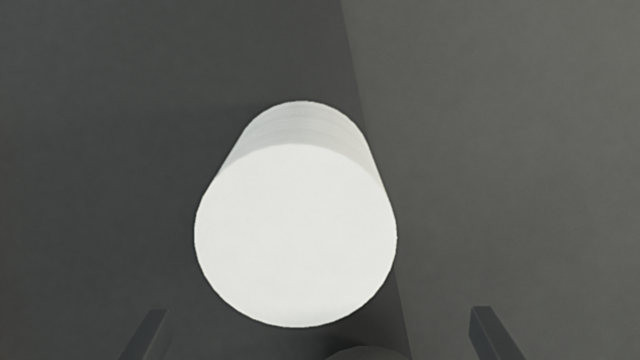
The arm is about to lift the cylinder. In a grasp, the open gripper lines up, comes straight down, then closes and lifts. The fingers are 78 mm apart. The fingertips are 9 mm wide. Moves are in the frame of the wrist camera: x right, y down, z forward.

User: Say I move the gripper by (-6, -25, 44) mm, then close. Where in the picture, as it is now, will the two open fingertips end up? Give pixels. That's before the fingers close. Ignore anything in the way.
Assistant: (191, 215) and (414, 212)

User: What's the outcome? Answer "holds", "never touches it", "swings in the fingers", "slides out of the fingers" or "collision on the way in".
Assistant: holds

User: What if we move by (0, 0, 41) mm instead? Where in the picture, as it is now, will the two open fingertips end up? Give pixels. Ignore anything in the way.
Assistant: (206, 289) and (433, 287)

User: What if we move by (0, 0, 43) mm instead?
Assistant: (208, 289) and (432, 287)

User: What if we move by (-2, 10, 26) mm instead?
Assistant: (190, 331) and (438, 329)

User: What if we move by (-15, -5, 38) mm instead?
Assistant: (161, 275) and (391, 273)

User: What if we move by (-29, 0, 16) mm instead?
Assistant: (87, 308) and (352, 305)

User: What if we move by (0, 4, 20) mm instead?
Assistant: (190, 318) and (449, 315)

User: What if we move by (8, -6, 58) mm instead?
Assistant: (239, 262) and (445, 260)

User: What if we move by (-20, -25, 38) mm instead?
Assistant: (145, 217) and (375, 215)
